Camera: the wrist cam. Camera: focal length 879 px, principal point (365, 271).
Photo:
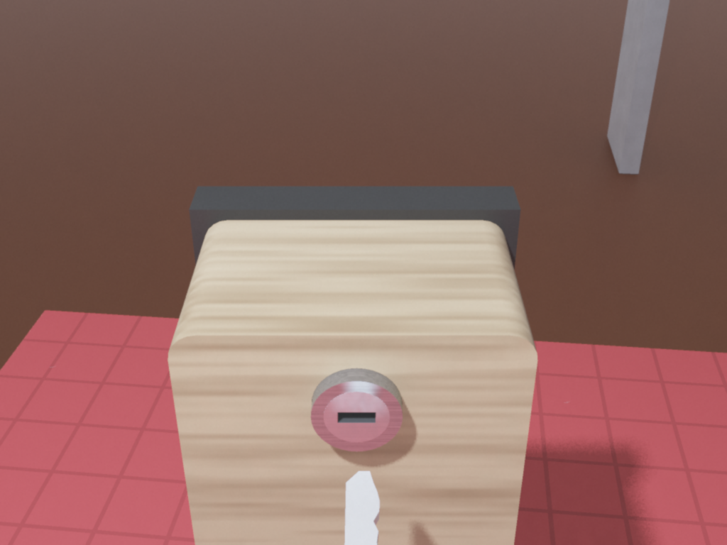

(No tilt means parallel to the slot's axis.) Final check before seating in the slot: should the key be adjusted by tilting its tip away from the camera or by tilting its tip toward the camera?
It should be adjusted by tilting its tip 2.5° toward the camera.
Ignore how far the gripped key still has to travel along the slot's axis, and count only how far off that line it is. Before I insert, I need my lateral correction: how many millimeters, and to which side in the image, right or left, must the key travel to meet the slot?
1.5 mm, left
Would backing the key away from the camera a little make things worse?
Yes
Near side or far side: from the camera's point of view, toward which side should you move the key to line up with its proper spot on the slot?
Near side
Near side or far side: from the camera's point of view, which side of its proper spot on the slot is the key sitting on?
Far side
